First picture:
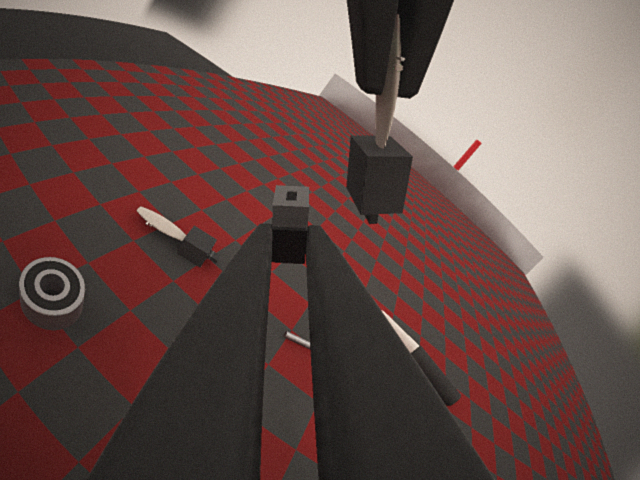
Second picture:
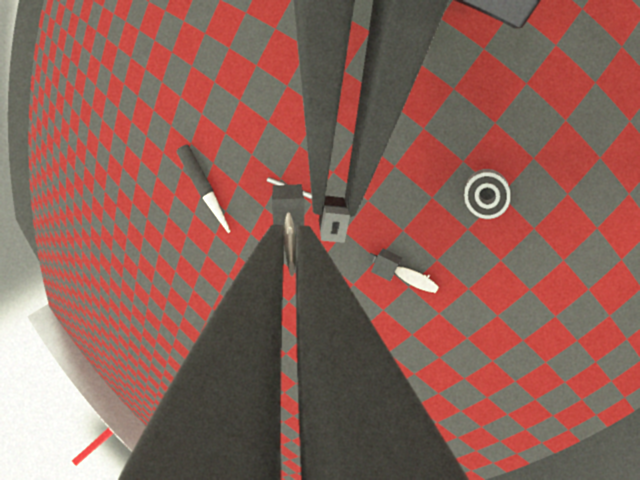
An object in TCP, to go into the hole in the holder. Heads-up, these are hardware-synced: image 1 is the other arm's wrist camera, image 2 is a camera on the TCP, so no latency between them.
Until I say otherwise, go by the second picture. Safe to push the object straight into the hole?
No. Tilt the object's back end 2 degrees left, pivoting on its tip. Twist it 8 degrees clockwise, as seen from its back end. Shift the object 21 mm right and 19 mm away from the camera. Then guide it straight in.

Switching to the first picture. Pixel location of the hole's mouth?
[291, 195]

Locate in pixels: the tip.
[370, 219]

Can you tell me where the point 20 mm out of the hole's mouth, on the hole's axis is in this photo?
[294, 138]

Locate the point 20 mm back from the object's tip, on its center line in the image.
[378, 158]

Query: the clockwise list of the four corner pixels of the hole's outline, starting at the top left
[287, 190], [297, 191], [296, 200], [285, 199]

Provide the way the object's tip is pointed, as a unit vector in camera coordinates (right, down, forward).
[-0.04, 0.82, 0.58]

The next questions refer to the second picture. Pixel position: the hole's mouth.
[335, 228]

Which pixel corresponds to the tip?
[287, 197]

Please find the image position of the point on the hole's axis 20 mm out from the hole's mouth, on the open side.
[340, 249]

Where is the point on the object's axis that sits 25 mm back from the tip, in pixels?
[288, 220]

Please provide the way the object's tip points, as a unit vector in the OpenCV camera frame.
[-0.11, -0.47, 0.87]

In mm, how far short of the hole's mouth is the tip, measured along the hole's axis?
0 mm

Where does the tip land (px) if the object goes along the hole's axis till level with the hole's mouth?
[287, 197]

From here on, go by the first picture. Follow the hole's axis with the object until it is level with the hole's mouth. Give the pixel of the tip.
[370, 219]
